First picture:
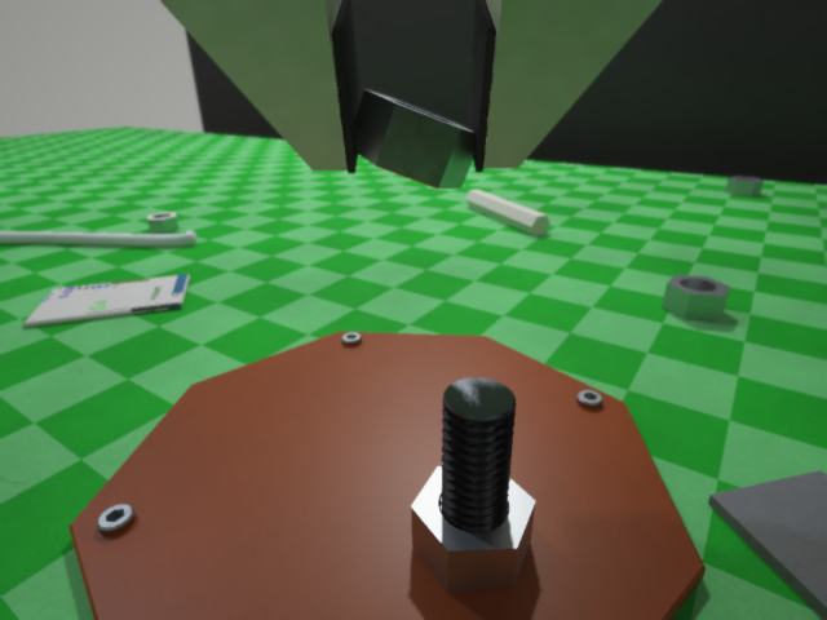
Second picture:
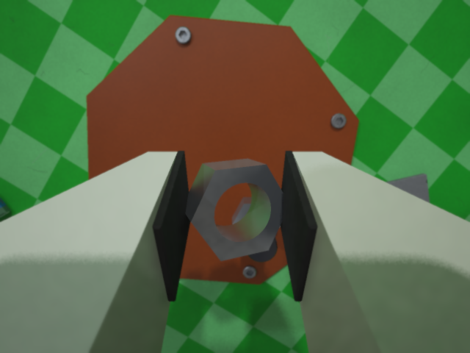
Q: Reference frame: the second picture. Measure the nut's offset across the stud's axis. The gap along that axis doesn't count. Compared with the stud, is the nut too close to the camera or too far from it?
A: Too close
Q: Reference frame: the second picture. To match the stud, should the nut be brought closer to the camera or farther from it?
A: Farther
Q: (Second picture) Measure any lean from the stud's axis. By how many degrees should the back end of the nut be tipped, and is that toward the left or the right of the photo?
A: 21°, toward the left.
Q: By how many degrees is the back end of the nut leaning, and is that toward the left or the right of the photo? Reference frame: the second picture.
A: 21°, toward the right.
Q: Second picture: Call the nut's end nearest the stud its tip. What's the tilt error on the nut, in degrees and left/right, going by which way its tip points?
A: 21° left
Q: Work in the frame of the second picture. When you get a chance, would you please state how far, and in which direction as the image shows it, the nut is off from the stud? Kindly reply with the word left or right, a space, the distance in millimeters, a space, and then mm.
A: left 7 mm
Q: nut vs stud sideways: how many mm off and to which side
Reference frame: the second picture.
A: 7 mm, left
